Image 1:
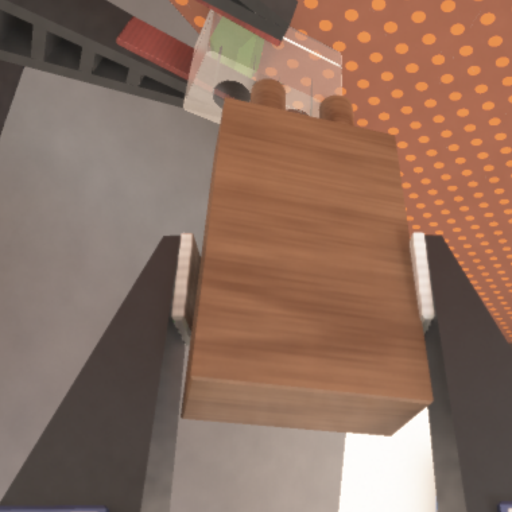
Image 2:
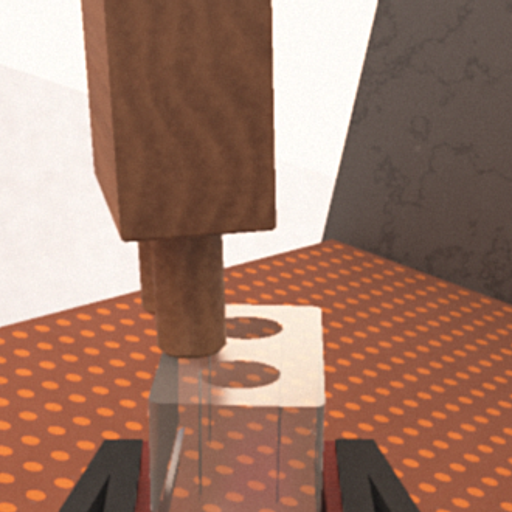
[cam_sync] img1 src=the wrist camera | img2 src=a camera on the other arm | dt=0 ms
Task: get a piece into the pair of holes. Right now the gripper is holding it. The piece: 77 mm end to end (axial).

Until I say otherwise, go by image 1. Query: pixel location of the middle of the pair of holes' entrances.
(263, 110)

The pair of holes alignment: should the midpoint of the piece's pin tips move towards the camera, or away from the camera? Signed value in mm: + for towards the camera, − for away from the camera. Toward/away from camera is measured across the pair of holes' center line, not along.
-4.3

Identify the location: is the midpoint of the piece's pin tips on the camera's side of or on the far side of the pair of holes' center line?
camera's side

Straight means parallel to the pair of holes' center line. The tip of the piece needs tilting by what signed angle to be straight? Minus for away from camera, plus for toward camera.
+2°

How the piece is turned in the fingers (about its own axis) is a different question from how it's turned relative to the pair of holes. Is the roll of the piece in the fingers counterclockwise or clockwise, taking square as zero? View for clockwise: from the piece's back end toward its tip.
clockwise

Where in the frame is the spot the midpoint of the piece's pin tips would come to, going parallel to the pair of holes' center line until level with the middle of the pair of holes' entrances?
(302, 98)

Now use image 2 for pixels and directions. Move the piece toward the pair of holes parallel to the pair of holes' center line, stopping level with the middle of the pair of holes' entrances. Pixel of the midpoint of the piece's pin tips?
(182, 330)

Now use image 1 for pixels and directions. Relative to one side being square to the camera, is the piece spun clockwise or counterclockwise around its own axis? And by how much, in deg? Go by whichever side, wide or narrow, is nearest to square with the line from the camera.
15 degrees clockwise

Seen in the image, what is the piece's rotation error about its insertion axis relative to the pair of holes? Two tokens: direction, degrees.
anticlockwise 13

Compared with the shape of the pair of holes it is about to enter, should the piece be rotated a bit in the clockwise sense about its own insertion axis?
Yes

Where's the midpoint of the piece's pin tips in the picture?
(302, 99)

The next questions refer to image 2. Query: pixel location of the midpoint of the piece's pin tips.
(182, 327)

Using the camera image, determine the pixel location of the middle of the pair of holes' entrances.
(242, 349)

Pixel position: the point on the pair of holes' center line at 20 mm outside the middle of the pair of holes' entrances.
(244, 177)

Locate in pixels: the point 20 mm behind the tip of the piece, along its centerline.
(173, 162)

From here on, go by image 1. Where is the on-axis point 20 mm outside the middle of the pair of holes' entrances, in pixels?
(258, 170)

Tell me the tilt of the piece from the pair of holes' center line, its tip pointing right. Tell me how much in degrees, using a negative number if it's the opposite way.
-1

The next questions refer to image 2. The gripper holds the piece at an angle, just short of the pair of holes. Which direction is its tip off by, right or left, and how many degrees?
Right, 2 degrees

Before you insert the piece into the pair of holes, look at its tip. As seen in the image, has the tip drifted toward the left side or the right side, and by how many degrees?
The right side, 2 degrees
